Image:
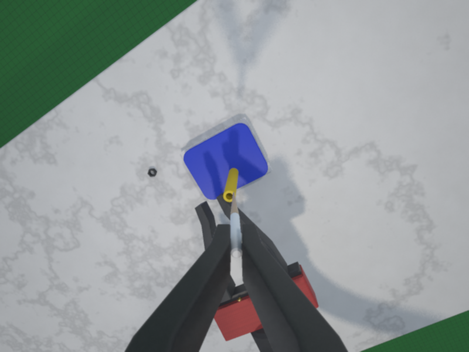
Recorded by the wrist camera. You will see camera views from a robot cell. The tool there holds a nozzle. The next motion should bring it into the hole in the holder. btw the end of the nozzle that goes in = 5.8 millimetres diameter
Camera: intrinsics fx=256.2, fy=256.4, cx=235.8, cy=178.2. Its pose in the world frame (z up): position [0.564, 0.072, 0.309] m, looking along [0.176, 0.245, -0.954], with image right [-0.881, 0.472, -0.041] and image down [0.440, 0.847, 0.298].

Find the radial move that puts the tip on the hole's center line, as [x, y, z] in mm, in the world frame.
[8.9, 6.6, 0.0]
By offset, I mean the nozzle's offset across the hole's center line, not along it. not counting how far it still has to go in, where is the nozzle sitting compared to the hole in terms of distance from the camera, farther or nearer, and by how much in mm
nearer, 11 mm
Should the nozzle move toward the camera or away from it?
away
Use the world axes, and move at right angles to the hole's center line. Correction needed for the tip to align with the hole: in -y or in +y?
+y
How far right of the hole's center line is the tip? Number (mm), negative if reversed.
3
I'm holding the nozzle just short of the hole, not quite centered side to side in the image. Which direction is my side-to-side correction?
Leftward.
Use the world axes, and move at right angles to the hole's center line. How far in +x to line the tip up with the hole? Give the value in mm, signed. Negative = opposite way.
9
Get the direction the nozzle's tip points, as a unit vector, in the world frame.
[0.06, -0.04, -1.00]
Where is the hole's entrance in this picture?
[229, 196]
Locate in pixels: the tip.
[233, 192]
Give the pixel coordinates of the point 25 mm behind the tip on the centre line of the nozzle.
[234, 205]
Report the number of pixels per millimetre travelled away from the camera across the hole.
1.0
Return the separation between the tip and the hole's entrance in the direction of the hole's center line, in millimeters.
18 mm
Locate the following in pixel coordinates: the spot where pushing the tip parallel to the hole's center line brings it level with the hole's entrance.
[234, 185]
